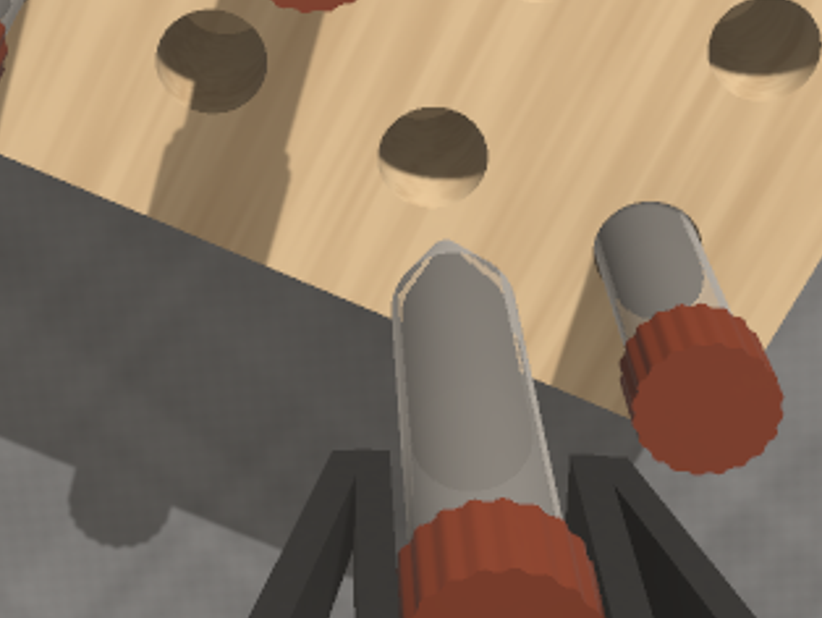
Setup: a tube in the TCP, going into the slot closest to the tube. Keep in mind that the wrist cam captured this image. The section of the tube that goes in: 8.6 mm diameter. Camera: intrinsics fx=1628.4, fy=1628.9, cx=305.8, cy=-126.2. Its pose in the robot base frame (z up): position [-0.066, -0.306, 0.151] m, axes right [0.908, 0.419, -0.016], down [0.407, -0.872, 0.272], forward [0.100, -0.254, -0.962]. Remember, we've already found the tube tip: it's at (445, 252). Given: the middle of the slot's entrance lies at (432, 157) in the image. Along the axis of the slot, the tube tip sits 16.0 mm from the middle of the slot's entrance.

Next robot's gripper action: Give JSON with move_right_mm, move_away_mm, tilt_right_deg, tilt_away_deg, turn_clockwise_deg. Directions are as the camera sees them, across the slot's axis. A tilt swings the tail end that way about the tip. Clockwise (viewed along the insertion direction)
{"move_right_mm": 0.0, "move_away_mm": 0.1, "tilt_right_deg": 0, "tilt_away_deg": 0, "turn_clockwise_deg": 0}
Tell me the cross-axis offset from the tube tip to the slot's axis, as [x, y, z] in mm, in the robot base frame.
[0.0, 0.0, 0.0]
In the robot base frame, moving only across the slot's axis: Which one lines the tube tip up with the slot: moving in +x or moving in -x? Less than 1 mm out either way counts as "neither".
neither
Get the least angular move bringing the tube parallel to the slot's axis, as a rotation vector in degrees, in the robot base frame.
[0, 0, 0]
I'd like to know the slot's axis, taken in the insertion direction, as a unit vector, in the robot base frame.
[0.00, 0.00, -1.00]
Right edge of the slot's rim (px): (487, 150)
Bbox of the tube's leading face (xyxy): [431, 239, 460, 266]
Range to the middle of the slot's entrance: 13.7 cm
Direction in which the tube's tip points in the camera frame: [0.01, -0.27, 0.96]
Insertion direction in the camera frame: [0.02, -0.27, 0.96]
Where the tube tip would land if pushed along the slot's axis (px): (432, 157)
